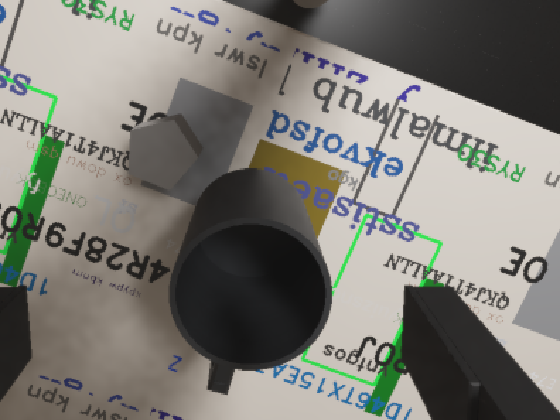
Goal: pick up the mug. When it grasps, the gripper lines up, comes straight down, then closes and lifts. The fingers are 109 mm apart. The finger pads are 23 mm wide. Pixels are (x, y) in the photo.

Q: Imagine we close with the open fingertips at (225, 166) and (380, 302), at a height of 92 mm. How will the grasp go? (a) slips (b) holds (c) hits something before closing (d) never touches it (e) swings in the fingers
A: a
